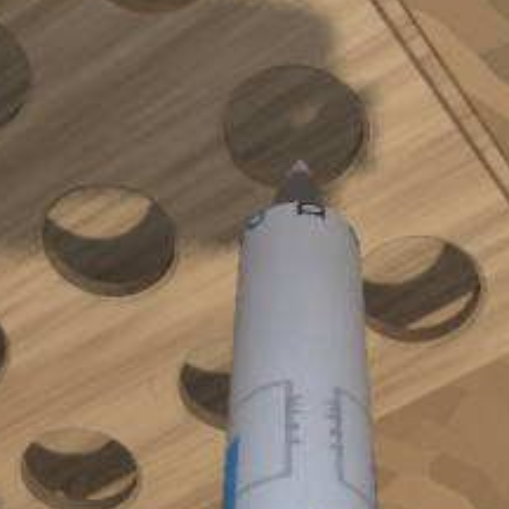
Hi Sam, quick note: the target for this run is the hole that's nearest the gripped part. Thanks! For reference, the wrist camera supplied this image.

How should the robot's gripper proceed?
It's lined up and straight, so guide it straight in.
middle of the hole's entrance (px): (293, 134)
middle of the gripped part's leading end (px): (299, 165)
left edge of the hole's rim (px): (223, 134)
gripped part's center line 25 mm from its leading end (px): (299, 249)
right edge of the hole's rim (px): (363, 135)
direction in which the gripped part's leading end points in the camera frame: [-0.01, -0.56, 0.83]
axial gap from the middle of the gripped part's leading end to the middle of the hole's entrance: 8 mm
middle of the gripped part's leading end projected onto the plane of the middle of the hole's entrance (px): (299, 140)
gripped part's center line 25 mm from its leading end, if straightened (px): (299, 248)
